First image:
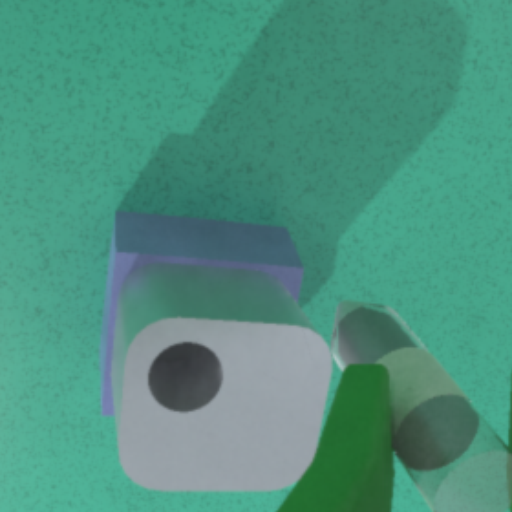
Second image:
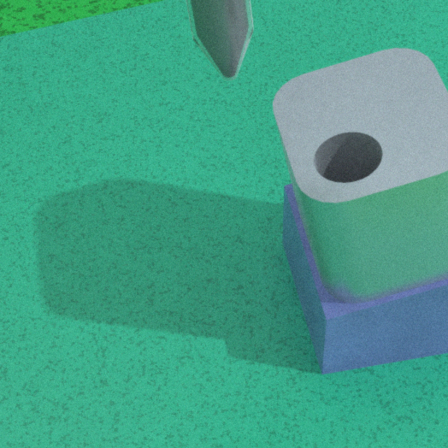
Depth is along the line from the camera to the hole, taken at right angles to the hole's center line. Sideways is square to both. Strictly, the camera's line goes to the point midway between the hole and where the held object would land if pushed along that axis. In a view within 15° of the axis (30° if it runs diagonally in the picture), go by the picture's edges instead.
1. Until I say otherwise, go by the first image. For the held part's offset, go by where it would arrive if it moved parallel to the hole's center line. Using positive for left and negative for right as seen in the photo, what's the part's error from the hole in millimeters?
-36.5 mm

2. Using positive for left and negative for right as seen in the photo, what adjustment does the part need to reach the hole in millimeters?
+36.5 mm

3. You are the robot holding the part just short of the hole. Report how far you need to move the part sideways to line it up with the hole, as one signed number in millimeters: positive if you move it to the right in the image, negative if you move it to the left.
-36.5 mm

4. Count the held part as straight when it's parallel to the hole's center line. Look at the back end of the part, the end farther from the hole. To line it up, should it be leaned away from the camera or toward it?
Toward it

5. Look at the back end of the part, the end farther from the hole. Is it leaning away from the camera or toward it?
Away

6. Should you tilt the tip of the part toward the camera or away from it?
away

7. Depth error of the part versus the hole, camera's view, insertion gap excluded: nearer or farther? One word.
nearer

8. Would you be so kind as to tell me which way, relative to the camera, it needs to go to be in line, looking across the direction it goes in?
Away from the camera
